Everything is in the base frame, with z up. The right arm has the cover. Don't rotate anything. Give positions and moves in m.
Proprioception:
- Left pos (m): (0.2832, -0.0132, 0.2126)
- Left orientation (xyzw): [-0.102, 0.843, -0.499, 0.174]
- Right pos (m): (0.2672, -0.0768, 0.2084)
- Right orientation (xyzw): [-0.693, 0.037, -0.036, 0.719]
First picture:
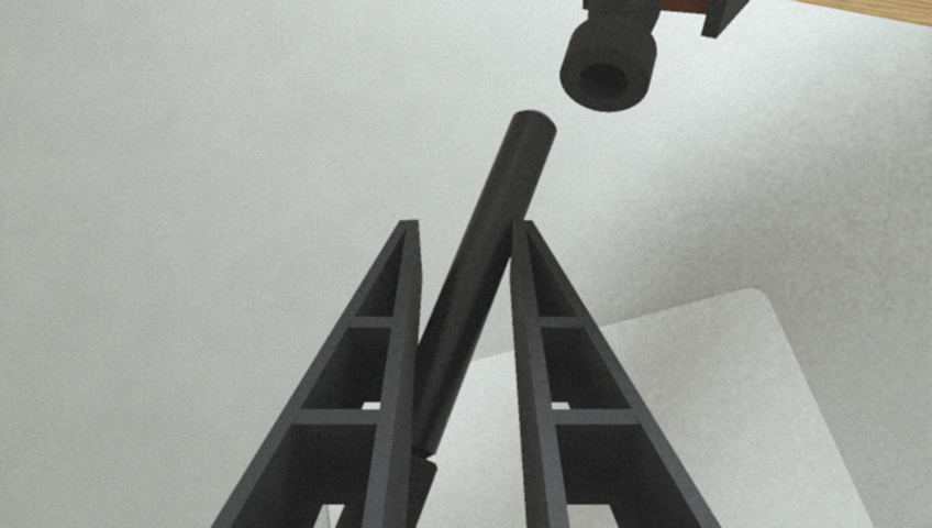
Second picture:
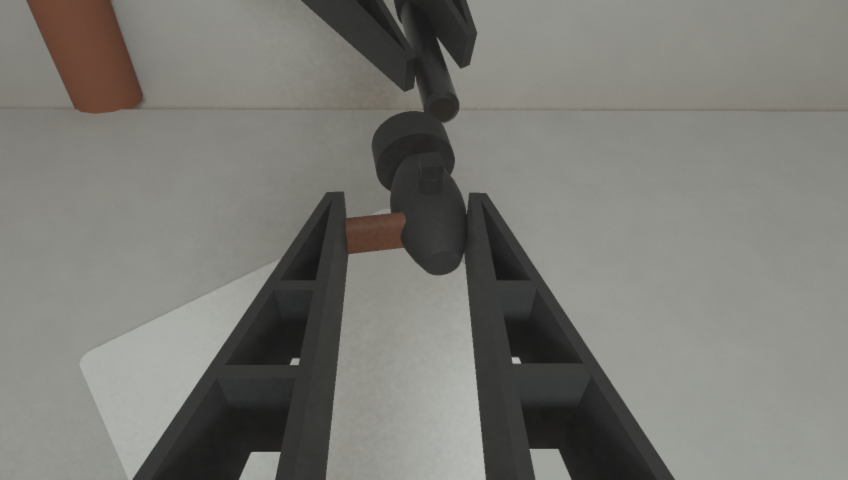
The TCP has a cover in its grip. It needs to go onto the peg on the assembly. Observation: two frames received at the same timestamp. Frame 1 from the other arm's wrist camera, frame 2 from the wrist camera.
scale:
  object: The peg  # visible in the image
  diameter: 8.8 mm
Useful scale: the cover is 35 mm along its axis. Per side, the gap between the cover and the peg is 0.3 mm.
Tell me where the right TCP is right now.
(0.2672, -0.0768, 0.2084)
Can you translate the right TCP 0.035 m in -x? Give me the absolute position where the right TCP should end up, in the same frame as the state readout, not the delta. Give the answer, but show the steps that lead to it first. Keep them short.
Now at (0.2672, -0.0768, 0.2084)
Move by (-0.0350, 0.0000, 0.0000)
x: 0.2672 - 0.0350 = 0.2322
y: -0.0768 + 0.0000 = -0.0768
z: 0.2084 + 0.0000 = 0.2084
=> (0.2322, -0.0768, 0.2084)
